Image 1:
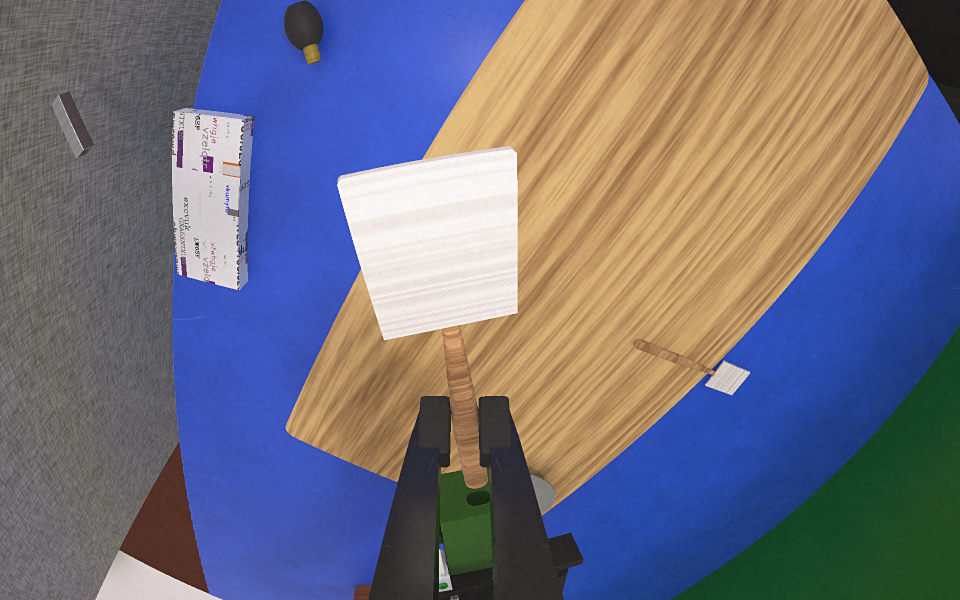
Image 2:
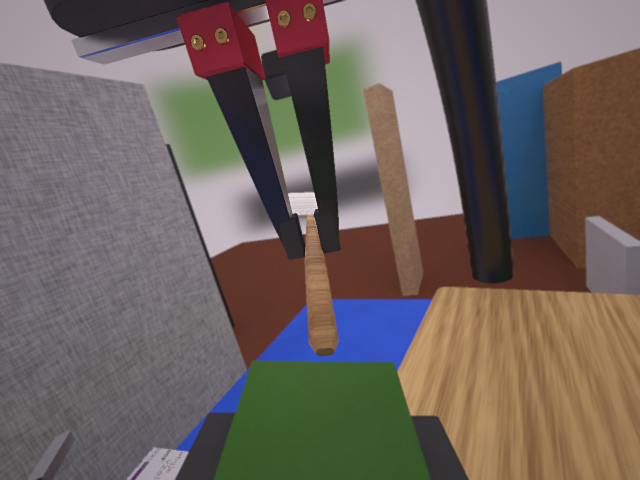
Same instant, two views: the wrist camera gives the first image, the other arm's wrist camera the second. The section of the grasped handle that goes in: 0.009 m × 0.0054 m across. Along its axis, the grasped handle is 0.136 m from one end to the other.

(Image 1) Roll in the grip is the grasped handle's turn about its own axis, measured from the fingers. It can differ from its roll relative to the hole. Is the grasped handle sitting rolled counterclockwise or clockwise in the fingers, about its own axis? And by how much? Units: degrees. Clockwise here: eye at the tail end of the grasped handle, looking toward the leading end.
counterclockwise, 12°

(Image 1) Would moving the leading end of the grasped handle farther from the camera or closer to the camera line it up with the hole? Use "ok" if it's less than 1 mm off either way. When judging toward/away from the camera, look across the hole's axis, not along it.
ok

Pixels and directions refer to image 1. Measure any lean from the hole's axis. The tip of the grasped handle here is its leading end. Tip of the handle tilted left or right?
Right

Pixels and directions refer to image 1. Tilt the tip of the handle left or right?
Left

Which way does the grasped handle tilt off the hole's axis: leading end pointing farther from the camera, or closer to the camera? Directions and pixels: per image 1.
farther

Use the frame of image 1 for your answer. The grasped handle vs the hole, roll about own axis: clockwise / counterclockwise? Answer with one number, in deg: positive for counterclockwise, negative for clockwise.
-1
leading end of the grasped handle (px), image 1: (477, 484)
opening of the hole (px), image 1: (478, 498)
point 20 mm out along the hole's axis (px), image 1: (478, 473)
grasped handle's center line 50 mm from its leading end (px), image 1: (467, 425)
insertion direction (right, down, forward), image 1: [0.00, 0.81, 0.59]
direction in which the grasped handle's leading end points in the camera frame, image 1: [0.06, 0.70, 0.71]
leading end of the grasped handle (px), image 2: (325, 352)
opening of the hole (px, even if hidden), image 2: (327, 388)
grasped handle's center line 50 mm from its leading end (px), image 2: (314, 258)
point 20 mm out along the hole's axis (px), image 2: (326, 334)
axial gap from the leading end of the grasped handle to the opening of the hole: 12.0 mm
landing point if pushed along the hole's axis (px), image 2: (325, 387)
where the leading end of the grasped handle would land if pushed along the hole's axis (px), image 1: (477, 498)
